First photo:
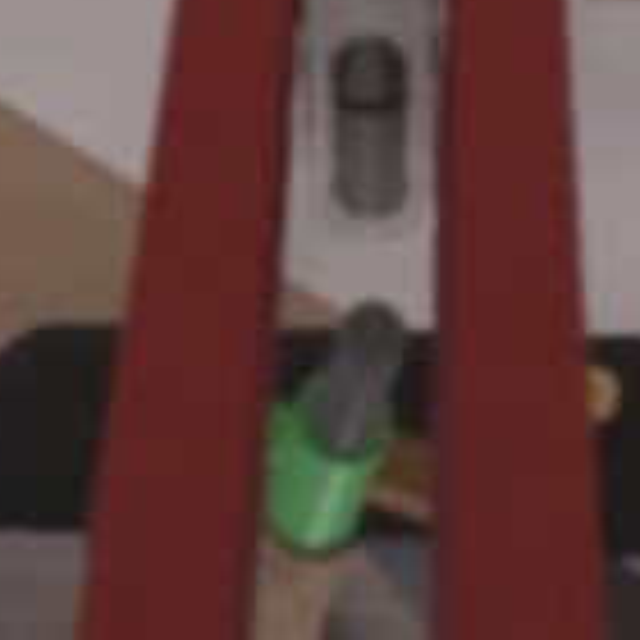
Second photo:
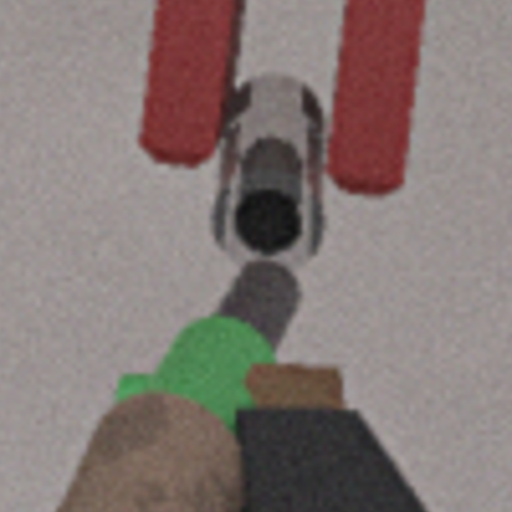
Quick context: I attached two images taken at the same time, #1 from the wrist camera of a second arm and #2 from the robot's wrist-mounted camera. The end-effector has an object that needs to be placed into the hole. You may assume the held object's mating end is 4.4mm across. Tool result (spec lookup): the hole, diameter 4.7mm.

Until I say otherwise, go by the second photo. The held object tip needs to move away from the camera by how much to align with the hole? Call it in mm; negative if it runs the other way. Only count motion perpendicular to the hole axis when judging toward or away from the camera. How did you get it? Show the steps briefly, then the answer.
The second photo: tip at (268, 290), hole at (267, 222)
The first photo: tip at (375, 329), hole at (370, 184)
Let g be the gap along the axis, d the offset away from the second photo's camera, and s the offset to the right in the second photo
s ≈ 0.4 mm
In the second photo it looks 4.3 mm out along the axis: 0.36 g + 0.93 d = 4.3
In the first photo it looks 9.1 mm out along the axis: 0.56 g - 0.83 d + 0.08 s = 9.1
Solving: g = 14.6 mm, d = -1.0 mm
Final answer: 1.0

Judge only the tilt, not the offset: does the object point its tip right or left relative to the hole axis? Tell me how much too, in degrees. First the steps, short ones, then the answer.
Tip at (268, 290)
20 mm back along its center line: (190, 430)
If it were straight, that would be at (259, 433)
The difference has a component of 69.4 px left
At about 17.94 px/mm, that's 69.4 / 17.94 = 3.9 mm
Its tail end leans asin(3.9 / 20) = 11° that way, so its tip points right
Final answer: right, 11°
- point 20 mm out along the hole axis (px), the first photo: (372, 357)
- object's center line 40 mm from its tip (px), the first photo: (279, 589)
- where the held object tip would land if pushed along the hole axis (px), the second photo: (273, 208)
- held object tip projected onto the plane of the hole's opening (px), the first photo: (374, 200)
